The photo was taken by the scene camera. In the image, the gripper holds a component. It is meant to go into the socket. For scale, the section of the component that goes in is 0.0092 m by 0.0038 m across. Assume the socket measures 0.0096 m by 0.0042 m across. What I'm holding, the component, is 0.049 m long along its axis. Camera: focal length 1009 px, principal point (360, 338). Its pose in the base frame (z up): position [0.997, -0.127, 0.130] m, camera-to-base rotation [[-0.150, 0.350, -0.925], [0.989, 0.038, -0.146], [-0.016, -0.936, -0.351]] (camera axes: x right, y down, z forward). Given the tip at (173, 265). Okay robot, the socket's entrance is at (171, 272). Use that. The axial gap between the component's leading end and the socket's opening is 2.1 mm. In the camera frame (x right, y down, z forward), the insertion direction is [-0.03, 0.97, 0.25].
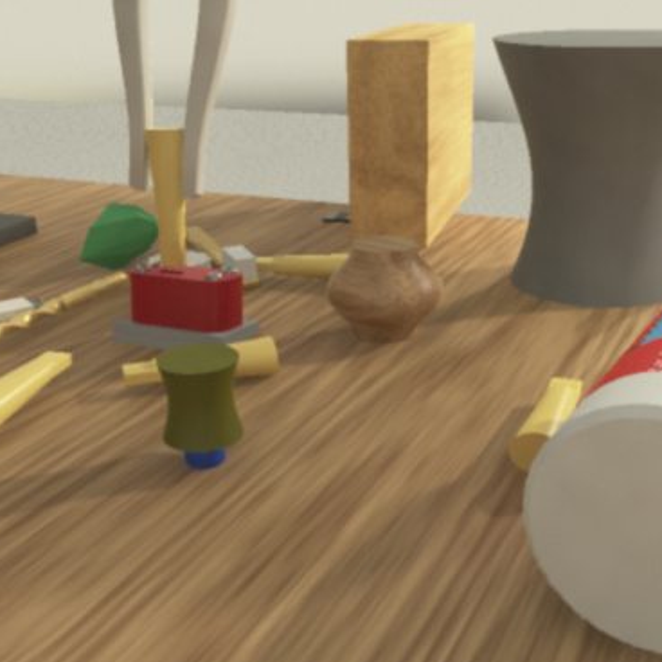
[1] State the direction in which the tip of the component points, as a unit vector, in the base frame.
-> [0.12, 0.02, -0.99]
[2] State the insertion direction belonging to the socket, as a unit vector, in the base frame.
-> [0.11, -0.03, -0.99]
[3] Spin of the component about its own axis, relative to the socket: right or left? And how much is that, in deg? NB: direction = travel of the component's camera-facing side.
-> Hard to tell from this view: somewhere between 15 degrees left and 18 degrees right. A closer look or another angle would help.
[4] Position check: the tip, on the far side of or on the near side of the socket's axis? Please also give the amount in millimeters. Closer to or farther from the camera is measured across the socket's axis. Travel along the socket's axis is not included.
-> Unclear from this view: probably between 6.0 mm to the near side and 10.0 mm to the far side. I'd look again from closer, or from another side.
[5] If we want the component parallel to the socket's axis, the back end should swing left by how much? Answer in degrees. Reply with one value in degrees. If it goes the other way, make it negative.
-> -2
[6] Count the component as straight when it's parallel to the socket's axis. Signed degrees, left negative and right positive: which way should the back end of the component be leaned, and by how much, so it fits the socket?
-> +2°
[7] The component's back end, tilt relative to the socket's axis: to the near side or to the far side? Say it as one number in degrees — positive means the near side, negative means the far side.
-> -1
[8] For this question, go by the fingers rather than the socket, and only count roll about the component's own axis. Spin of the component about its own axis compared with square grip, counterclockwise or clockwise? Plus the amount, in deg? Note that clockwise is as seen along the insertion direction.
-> Can't tell exactly from this view: probably between 28 degrees clockwise and 5 degrees counterclockwise. A closer look or another angle would help.
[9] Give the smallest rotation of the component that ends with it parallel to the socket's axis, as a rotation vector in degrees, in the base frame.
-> [-3, 1, 0]
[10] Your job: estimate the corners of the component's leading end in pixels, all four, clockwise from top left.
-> (160, 265), (166, 264), (186, 265), (180, 267)
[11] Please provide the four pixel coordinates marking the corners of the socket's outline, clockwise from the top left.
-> (157, 271), (163, 269), (185, 272), (179, 274)
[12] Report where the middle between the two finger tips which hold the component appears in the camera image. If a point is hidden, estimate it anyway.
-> (165, 194)
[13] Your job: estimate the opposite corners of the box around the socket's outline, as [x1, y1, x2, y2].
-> [157, 269, 185, 274]
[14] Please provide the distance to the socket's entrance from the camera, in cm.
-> 37.7 cm
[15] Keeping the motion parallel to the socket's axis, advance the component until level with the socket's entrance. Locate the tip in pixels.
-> (173, 271)
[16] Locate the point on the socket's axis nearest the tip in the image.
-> (171, 266)
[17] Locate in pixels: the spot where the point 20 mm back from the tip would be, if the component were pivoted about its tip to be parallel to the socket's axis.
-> (172, 211)
